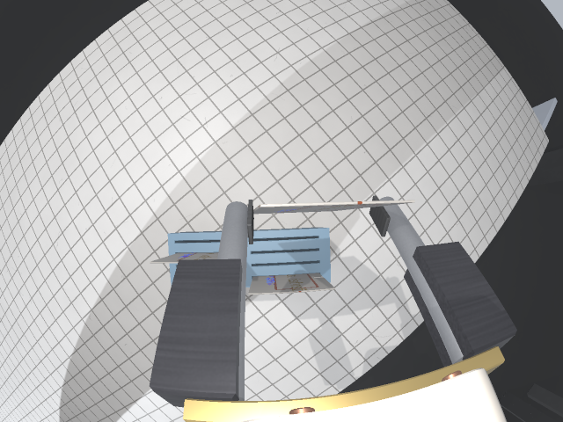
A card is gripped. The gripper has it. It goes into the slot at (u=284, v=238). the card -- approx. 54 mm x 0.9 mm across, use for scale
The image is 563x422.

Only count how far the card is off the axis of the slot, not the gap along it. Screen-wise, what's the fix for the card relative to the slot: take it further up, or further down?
Take it further down on the screen.
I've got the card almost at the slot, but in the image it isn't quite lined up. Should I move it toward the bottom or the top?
bottom
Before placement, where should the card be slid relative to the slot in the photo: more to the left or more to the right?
It should be slid more to the left.
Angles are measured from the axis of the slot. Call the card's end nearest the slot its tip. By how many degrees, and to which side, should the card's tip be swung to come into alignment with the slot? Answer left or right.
6 degrees, right
